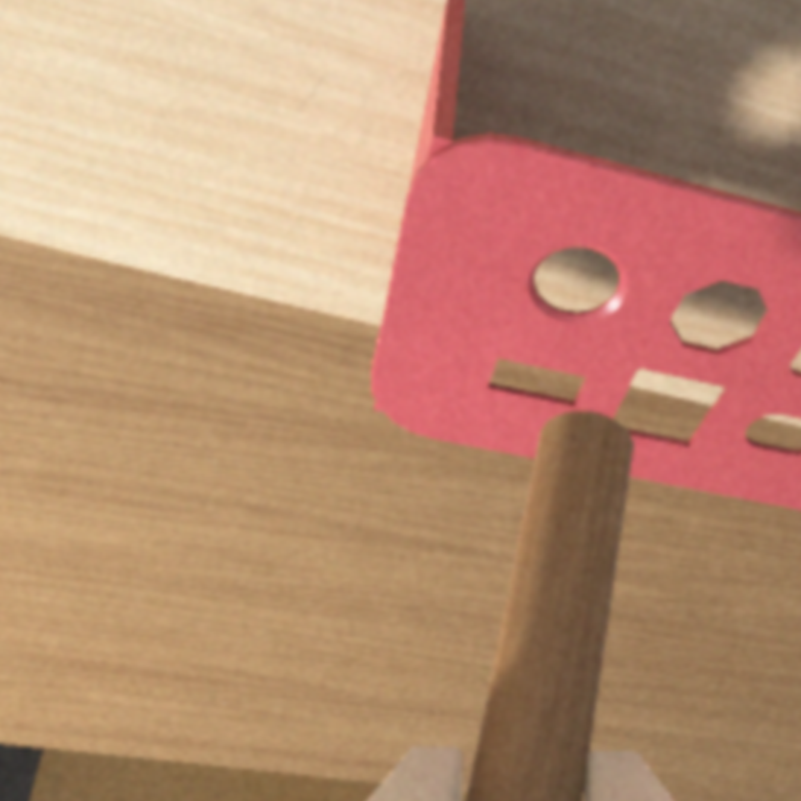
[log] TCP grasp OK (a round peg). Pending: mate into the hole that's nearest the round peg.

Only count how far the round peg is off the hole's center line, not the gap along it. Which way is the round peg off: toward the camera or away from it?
Toward the camera, 5 mm.
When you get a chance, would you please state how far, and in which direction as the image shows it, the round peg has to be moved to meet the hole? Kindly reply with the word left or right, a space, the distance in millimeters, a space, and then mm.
left 2 mm
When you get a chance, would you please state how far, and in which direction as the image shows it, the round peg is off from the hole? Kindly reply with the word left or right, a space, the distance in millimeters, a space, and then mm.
right 2 mm
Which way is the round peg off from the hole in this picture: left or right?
right
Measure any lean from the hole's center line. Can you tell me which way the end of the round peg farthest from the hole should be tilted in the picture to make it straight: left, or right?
Right
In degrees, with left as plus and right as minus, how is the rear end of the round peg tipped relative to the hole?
+8°
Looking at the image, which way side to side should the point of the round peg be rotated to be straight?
Left
